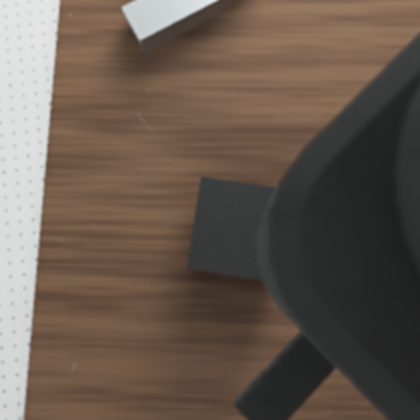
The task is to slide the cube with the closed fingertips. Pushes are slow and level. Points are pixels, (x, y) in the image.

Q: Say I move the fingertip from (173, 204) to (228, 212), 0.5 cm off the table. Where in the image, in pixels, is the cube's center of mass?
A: (238, 230)

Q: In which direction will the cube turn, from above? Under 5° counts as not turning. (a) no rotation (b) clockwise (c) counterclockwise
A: b
